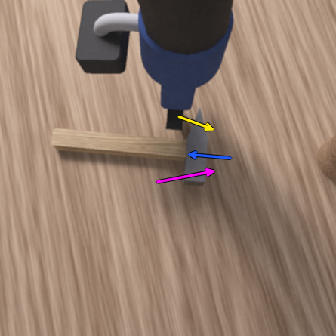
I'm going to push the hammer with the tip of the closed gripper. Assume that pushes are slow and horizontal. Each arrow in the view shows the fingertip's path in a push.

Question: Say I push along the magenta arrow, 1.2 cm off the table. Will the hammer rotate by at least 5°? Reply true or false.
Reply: true
